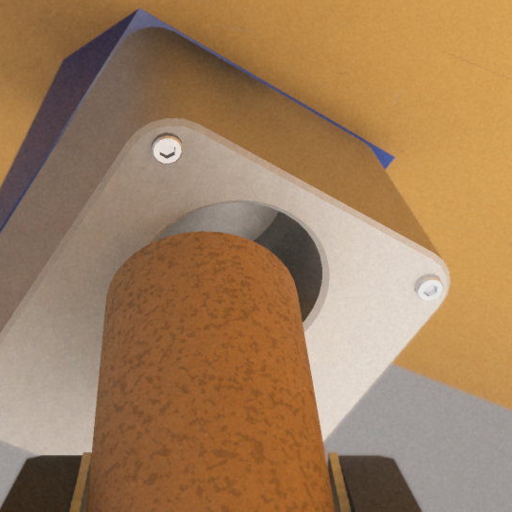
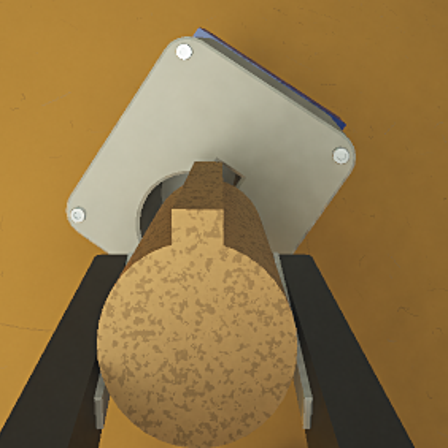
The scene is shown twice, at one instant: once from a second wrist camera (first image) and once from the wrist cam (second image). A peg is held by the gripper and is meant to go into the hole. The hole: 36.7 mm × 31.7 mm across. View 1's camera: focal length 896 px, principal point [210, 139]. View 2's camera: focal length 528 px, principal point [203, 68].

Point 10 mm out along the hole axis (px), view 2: [185, 239]
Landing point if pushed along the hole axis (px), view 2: [209, 228]
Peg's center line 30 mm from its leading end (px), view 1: [208, 460]
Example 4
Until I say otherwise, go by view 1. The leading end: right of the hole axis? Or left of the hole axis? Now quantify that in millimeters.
Left, 5.5 mm
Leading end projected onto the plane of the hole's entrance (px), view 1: [198, 288]
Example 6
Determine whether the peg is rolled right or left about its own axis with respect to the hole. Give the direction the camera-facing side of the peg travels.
Left
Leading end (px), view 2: [207, 234]
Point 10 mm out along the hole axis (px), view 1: [240, 323]
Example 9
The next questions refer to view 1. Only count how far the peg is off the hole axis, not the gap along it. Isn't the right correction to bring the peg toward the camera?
No
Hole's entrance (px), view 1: [232, 287]
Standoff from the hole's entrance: 5.2 mm
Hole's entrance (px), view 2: [190, 226]
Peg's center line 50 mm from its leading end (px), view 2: [201, 298]
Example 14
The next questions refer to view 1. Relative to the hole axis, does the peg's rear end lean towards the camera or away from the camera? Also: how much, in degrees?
Away, 6°
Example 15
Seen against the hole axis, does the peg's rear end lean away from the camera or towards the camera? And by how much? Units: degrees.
Away, 6°
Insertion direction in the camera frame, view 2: [0.12, -0.05, 0.99]
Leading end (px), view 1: [202, 307]
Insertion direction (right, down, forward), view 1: [-0.12, -0.43, 0.90]
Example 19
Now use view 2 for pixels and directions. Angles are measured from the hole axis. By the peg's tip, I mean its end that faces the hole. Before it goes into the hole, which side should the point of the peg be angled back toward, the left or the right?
It should be angled back toward the right.
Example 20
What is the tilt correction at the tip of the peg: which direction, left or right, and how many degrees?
Right, 2°
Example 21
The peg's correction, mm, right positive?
-5.4 mm
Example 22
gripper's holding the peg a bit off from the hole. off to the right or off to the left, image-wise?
to the right
